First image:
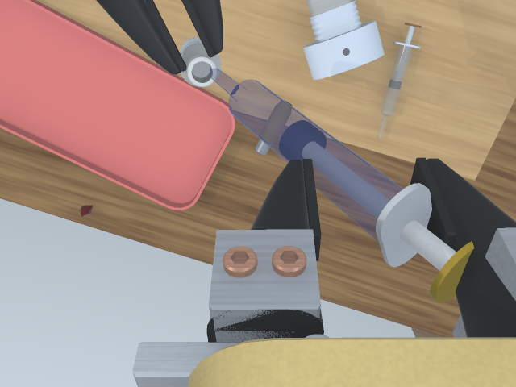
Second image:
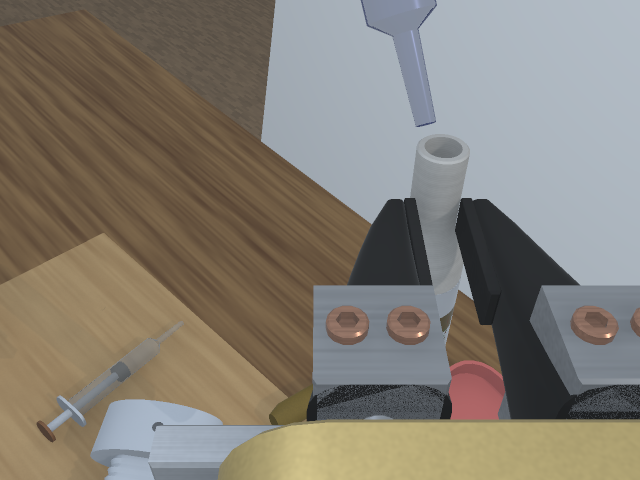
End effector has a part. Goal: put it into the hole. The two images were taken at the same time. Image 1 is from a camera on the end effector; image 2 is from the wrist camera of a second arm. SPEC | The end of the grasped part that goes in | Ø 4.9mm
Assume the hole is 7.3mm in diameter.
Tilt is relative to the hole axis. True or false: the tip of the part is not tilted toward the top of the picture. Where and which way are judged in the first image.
False
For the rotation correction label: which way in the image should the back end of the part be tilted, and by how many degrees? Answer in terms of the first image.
Left, 26°
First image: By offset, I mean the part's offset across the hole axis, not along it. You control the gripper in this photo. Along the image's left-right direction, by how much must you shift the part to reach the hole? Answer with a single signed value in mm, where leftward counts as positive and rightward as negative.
+4.1 mm
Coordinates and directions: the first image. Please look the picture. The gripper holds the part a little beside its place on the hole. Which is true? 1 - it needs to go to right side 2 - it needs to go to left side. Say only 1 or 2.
2
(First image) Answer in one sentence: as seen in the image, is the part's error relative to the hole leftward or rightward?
Its error is rightward.
